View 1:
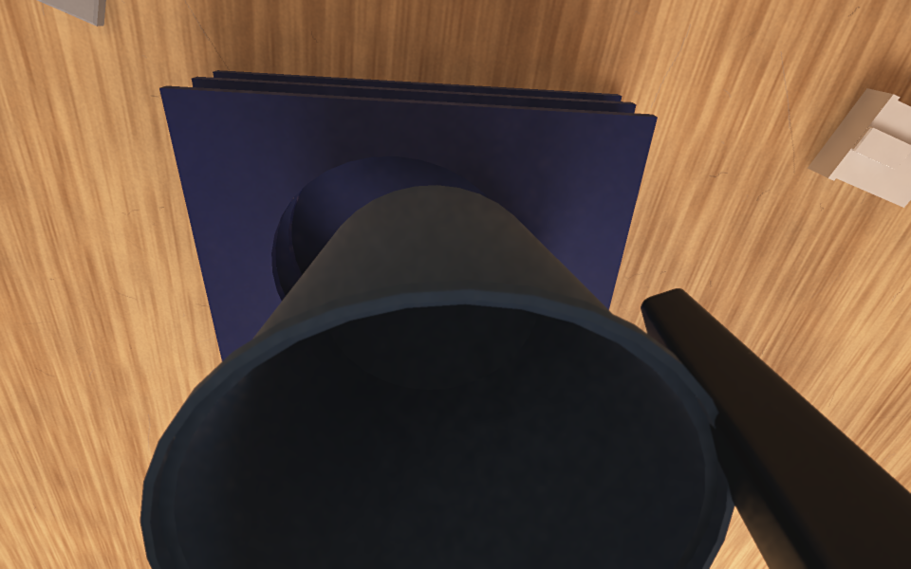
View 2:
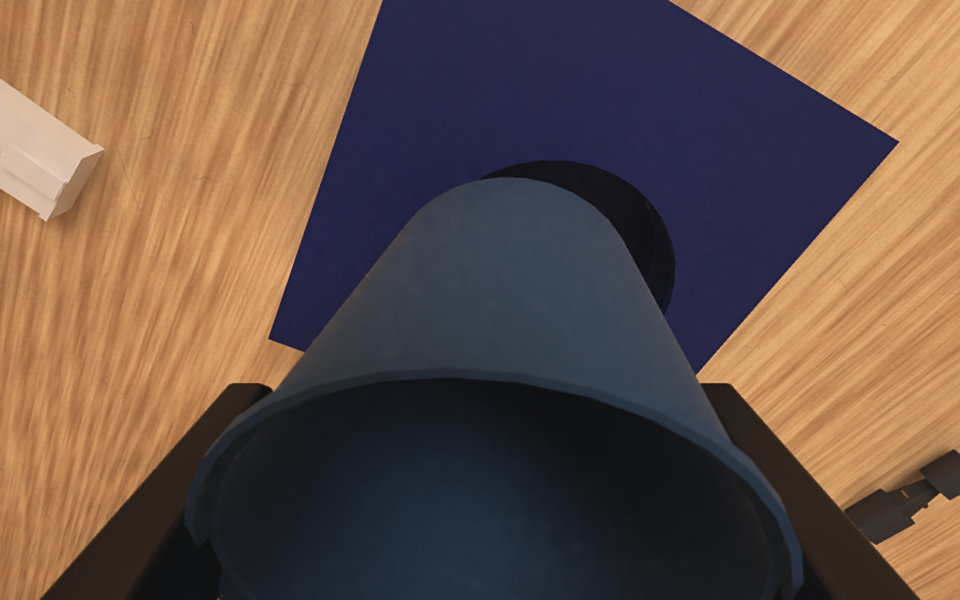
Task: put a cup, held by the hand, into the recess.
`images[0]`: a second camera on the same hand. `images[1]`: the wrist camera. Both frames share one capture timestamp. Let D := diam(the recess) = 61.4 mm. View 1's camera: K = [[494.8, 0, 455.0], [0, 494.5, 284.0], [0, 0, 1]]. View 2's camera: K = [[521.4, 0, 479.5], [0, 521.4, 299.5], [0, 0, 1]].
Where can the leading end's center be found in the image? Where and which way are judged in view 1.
(433, 297)

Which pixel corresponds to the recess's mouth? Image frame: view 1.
(396, 278)

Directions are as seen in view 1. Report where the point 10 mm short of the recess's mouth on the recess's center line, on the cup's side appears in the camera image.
(392, 299)

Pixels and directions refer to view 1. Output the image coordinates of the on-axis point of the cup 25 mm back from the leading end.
(437, 358)

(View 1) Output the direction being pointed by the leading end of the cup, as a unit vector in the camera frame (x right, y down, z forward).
[-0.07, -0.43, 0.90]

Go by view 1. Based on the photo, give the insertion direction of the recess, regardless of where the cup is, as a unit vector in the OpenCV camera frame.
[0.00, -0.50, 0.87]

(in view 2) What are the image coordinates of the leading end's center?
(508, 296)

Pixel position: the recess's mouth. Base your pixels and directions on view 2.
(543, 290)

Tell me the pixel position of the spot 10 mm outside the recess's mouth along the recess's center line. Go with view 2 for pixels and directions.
(547, 312)

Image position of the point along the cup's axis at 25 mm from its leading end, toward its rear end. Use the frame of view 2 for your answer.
(501, 371)

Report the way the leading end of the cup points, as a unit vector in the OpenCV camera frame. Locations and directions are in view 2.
[0.10, -0.54, 0.84]

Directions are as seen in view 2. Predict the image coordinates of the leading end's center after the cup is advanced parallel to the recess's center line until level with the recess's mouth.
(506, 276)

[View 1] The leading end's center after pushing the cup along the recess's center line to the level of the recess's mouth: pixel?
(434, 278)

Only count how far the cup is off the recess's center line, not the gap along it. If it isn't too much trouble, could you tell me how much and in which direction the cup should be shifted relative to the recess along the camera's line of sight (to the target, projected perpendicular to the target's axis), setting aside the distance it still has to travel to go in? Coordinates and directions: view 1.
1.6 mm away from the camera

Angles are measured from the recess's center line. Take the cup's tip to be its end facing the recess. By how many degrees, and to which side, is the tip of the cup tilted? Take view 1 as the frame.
3.3° to the left

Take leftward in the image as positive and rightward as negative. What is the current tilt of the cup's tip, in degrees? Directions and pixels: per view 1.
3.3°

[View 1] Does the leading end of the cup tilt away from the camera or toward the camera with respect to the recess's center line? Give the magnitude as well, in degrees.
5.1° away
